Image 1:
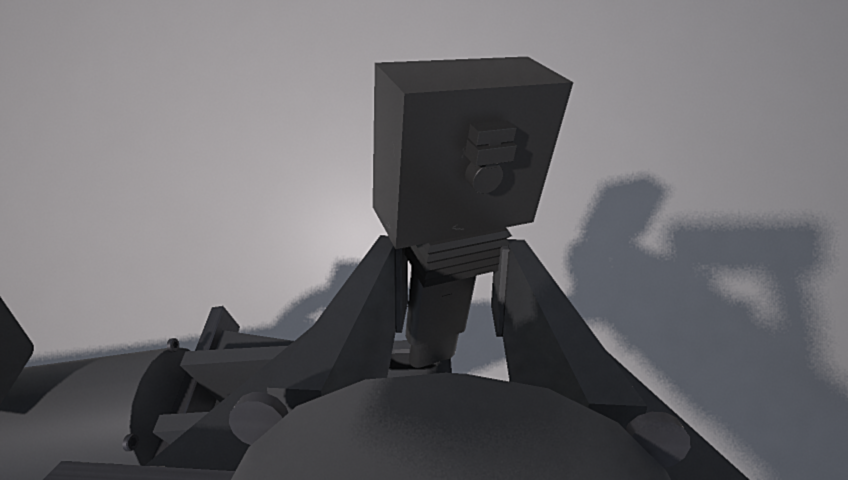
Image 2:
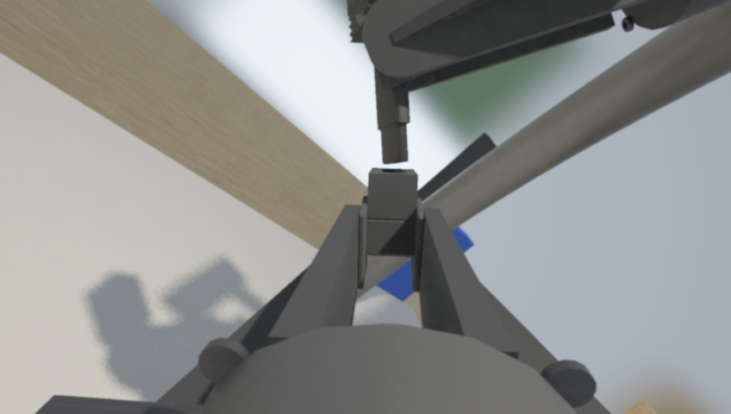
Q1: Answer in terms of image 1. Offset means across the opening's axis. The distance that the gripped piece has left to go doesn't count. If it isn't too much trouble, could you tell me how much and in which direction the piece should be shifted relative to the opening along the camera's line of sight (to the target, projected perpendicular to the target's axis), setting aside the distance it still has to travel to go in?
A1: 0.6 mm away from the camera

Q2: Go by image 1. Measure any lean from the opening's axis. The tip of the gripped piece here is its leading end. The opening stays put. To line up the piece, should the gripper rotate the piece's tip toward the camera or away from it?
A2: Rotate the tip 6° away from the camera.

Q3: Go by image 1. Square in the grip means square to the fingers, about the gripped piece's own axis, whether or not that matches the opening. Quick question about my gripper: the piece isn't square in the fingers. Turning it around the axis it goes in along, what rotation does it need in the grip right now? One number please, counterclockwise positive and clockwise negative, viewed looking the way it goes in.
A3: -26°

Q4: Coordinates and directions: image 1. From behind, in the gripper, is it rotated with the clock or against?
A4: against

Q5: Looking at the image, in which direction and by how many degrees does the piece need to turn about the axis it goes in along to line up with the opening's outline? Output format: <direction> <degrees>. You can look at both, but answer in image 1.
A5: clockwise 21

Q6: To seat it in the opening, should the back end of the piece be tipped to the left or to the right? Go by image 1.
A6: left

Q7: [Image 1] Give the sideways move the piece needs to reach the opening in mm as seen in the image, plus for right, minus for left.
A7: -6.2 mm
